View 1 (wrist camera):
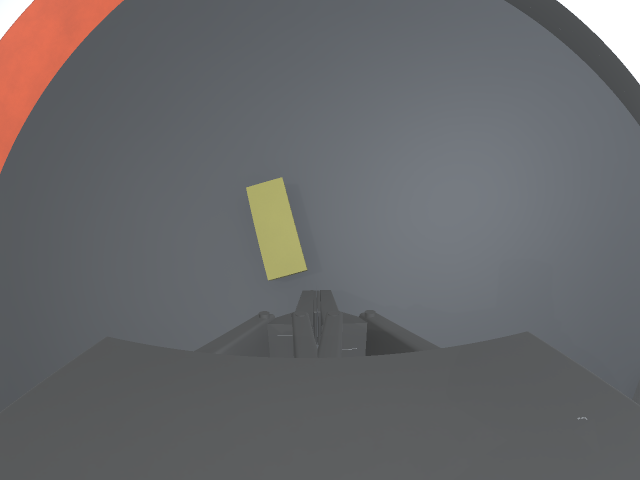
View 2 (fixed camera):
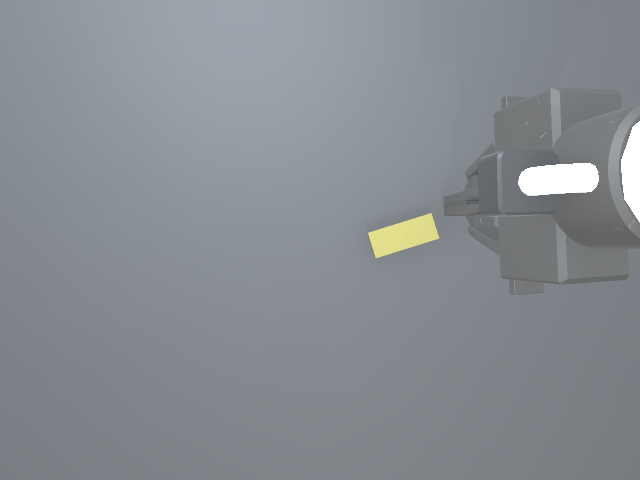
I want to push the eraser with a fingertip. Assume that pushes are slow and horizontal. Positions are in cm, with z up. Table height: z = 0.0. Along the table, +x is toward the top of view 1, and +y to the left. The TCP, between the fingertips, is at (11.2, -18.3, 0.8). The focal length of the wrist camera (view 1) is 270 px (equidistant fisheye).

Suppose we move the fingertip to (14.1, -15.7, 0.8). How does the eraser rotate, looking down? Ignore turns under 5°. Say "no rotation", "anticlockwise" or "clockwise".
clockwise

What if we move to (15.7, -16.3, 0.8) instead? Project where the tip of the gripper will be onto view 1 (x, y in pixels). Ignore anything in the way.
(281, 226)

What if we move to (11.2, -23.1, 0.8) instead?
(398, 302)
